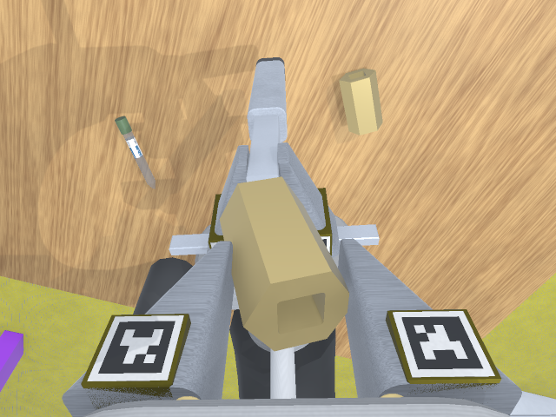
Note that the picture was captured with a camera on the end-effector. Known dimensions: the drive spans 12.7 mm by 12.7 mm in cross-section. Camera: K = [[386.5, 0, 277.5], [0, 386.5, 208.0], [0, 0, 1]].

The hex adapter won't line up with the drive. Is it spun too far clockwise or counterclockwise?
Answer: It's spun 2° too far clockwise.

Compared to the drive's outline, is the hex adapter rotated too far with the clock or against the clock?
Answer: with

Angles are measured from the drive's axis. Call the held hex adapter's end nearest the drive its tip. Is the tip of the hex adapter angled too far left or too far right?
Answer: Too far left
